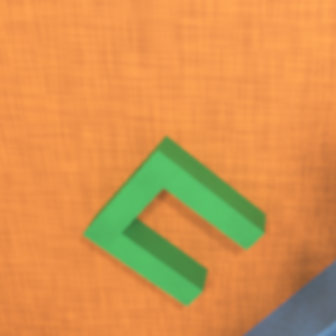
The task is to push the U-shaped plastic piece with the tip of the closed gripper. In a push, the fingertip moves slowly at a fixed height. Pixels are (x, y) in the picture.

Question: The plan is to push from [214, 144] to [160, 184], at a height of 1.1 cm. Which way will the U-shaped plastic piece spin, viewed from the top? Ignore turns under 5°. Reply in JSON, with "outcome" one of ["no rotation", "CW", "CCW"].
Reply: {"outcome": "CCW"}
